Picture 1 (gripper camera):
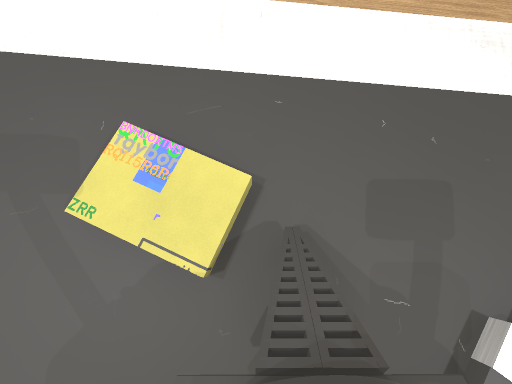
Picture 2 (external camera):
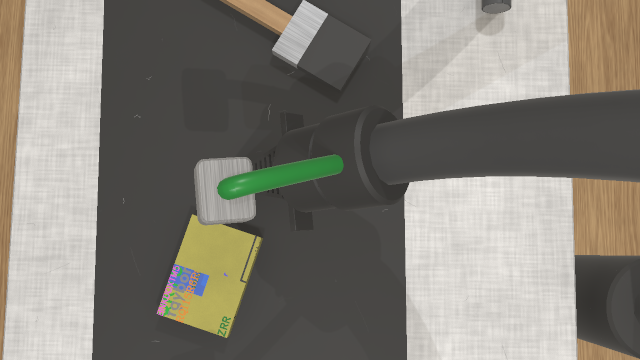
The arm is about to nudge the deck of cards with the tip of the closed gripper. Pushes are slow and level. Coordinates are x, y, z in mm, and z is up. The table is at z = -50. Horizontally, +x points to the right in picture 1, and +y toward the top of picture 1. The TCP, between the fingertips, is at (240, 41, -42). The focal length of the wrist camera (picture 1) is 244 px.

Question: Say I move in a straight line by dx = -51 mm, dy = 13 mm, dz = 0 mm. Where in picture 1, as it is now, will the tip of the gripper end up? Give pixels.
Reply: (207, 214)

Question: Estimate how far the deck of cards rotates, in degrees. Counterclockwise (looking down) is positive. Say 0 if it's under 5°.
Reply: 0
